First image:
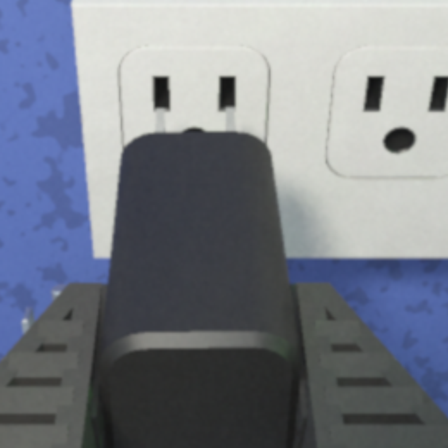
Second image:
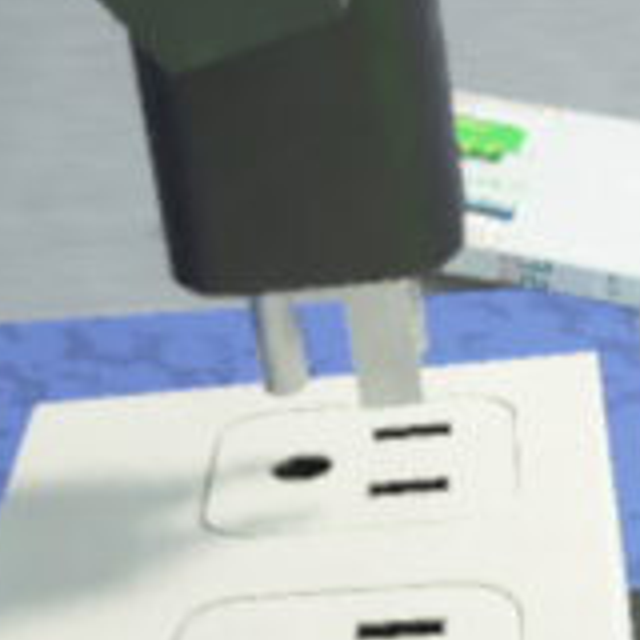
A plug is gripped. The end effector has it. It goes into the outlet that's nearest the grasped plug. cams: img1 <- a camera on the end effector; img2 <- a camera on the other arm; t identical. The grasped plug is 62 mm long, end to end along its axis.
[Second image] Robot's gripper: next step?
It's lined up and straight, so guide it straight in.
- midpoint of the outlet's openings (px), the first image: (194, 116)
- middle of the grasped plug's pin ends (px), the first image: (195, 143)
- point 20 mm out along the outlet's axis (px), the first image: (193, 178)
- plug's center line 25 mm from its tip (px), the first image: (196, 231)
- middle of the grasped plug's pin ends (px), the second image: (343, 383)
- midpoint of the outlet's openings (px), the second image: (359, 463)
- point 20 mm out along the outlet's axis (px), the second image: (330, 283)
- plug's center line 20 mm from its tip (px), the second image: (314, 201)
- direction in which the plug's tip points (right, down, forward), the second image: [0.21, 0.93, 0.31]
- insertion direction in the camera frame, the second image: [0.20, 0.93, 0.29]
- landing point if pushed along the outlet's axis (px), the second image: (356, 464)
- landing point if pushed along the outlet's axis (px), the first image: (195, 117)

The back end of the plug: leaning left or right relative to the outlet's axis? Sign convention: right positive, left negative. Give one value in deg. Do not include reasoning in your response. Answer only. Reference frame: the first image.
1

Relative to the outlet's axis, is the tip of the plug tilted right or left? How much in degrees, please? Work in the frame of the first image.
1 deg left
